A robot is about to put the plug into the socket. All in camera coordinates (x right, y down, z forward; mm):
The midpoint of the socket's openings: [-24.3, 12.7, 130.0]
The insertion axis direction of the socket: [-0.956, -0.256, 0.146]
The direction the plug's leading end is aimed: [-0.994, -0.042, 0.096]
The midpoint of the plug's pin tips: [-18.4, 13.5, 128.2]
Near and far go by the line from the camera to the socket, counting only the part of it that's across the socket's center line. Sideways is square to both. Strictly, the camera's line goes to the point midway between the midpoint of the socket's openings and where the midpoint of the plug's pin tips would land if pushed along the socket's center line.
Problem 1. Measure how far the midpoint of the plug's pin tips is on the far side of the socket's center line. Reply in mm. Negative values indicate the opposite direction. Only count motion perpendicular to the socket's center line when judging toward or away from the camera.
-1.0
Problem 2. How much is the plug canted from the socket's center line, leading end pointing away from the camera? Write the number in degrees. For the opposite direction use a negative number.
-1
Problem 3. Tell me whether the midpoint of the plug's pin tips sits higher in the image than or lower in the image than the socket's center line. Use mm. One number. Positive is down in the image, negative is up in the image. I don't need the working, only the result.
-0.6
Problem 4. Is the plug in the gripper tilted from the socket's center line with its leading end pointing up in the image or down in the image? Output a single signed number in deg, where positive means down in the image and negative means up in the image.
13
